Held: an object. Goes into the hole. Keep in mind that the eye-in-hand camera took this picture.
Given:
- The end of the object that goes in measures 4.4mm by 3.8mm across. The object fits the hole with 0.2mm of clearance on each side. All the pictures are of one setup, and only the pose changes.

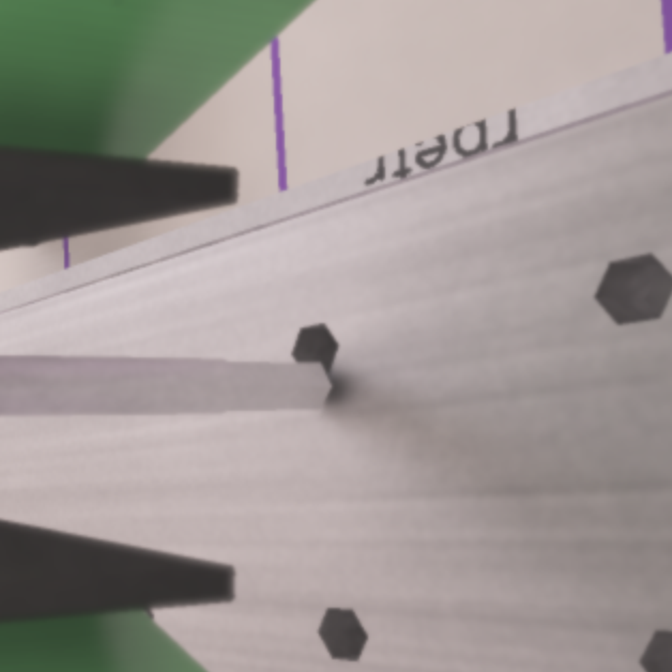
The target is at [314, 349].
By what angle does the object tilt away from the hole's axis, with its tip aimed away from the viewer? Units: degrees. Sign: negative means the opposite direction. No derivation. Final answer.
0.0
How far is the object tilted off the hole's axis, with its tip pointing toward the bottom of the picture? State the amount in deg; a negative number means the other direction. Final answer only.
0.0
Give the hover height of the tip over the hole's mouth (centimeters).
0.09

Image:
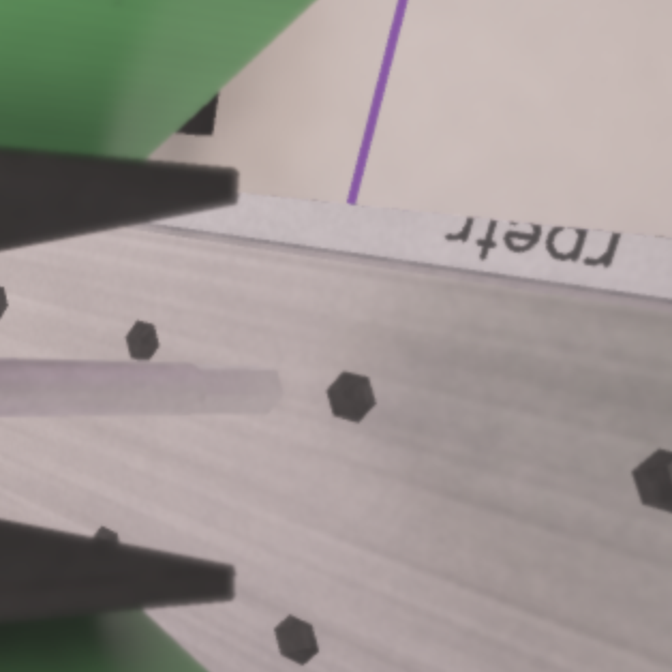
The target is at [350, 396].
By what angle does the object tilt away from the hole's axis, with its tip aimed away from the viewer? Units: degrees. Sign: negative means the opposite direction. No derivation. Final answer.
0.6
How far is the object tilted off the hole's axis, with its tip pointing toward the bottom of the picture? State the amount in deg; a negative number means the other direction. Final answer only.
2.1
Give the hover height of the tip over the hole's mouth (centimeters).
0.73

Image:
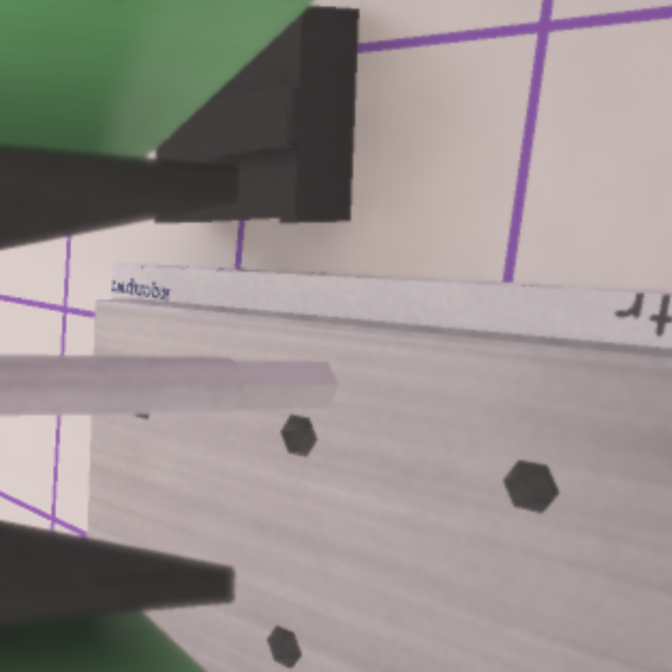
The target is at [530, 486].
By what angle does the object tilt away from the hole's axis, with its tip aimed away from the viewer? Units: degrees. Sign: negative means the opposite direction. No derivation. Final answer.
0.8
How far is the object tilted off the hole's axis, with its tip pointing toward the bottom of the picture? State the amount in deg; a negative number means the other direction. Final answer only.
4.1
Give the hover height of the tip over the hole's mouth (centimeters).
1.82

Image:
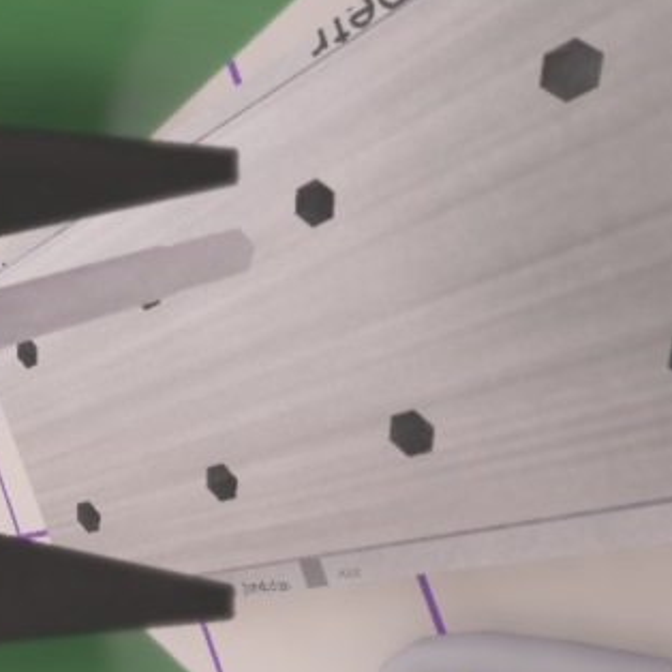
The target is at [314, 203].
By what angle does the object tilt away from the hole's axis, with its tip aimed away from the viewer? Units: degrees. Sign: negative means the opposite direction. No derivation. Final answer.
6.4
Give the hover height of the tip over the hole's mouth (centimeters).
1.42

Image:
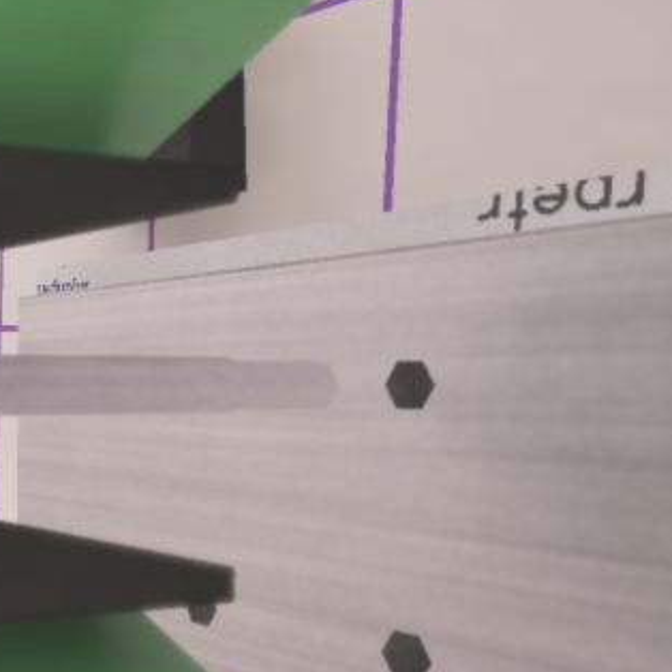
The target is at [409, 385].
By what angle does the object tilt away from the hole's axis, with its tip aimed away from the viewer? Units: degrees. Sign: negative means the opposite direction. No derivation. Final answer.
0.0
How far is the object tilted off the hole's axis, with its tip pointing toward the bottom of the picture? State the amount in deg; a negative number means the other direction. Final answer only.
0.0
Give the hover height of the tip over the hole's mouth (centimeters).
1.03

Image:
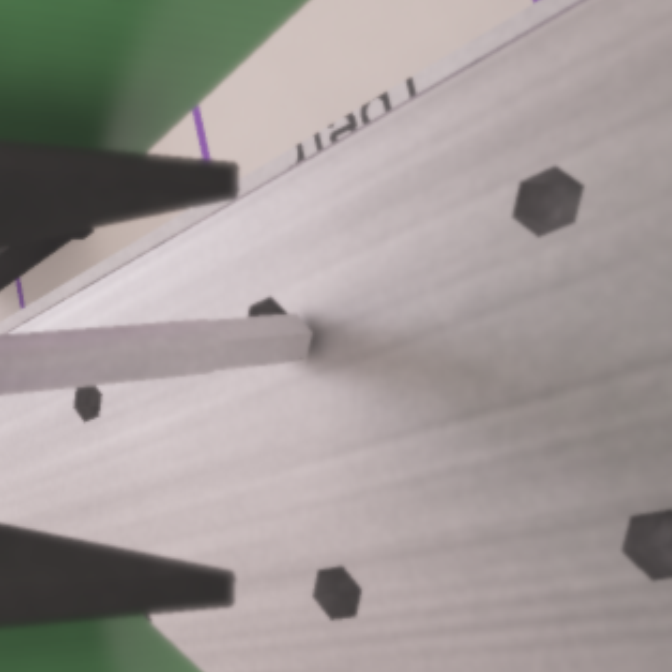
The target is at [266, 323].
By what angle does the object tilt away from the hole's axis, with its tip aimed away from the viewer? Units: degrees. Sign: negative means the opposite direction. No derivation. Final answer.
1.0
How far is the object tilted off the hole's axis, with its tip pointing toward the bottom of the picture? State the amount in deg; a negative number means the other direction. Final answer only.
-3.4
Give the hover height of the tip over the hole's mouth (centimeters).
0.03

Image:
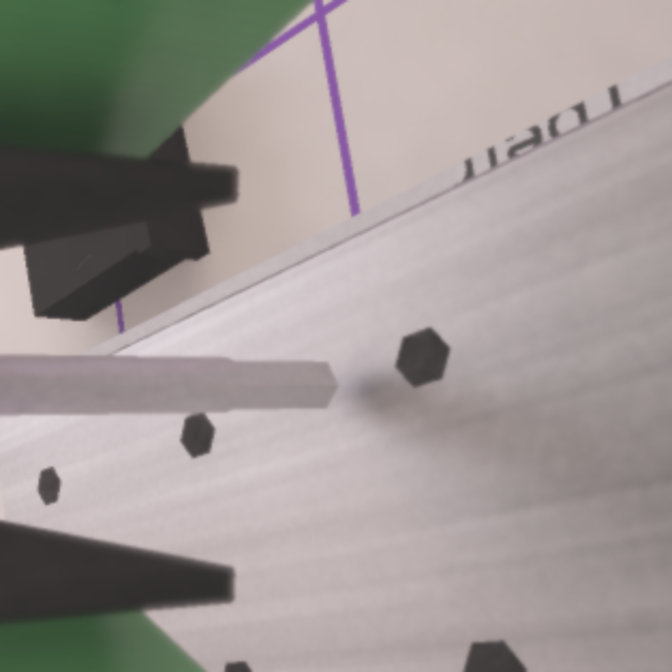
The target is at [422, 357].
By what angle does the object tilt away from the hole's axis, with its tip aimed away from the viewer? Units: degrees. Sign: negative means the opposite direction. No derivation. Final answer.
0.3
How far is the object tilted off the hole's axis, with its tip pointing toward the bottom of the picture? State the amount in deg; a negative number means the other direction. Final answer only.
-2.9
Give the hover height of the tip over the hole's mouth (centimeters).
0.22
